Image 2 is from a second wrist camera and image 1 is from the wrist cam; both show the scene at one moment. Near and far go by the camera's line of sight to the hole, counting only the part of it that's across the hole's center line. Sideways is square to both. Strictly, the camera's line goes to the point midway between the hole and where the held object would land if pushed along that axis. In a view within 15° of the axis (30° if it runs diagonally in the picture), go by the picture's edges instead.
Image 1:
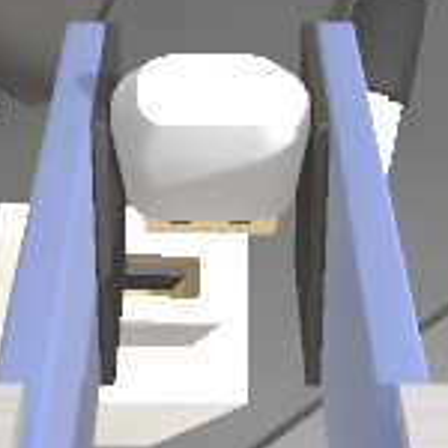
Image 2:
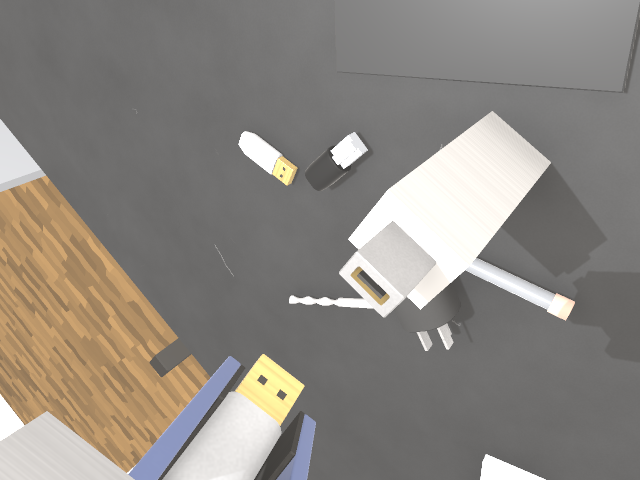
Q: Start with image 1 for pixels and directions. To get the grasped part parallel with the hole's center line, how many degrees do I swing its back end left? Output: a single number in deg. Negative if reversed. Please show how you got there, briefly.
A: Tip at x=210, y=210
30 mm back along its center line: x=210, y=126
If it were straight, that would be at x=280, y=129
The difference has a component of 68.7 px left
At about 13.11 px/mm, that's 68.7 / 13.11 = 5.2 mm
Its back end leans asin(5.2 / 30) = 10° that way, so its tip points right
Answer: -10

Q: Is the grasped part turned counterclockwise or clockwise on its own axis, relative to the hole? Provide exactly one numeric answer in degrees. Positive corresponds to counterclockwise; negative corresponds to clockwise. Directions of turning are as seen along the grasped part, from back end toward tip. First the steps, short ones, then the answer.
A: Across its tip, its midline runs from x=145, y=210 to x=274, y=210
Matched to the hole, that would run from x=145, y=210 to x=274, y=210
So it's rolled about 0°
Answer: 0

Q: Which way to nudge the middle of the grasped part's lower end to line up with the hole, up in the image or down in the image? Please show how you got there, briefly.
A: Tip at x=210, y=210, hole at x=147, y=275
Gap along the axis ≈ 42.7 mm
Pushed straight in, it lands at x=147, y=283
Its miss has a component of 7.5 px down in the image
Scale that way ≈ 8.31 px/mm
Offset = 7.5 / 8.31 = 0.9 mm
Answer: Up
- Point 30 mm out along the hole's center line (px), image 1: x=188, y=227
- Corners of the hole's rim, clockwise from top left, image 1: x=94, y=252, x=200, y=255, x=200, y=298, x=94, y=295
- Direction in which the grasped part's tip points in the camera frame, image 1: [0.00, 0.17, 0.98]
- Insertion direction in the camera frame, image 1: [-0.17, 0.17, 0.97]
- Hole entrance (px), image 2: x=369, y=285
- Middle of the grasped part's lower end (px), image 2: x=280, y=373
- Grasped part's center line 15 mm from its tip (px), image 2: x=246, y=424
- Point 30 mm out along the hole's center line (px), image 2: x=310, y=344
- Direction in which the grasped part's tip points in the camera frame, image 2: [0.43, -0.54, 0.73]
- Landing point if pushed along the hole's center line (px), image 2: x=371, y=284

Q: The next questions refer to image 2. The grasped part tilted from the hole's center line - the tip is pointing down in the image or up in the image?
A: Up

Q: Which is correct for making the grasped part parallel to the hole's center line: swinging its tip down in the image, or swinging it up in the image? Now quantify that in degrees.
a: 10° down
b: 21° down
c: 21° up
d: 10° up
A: a
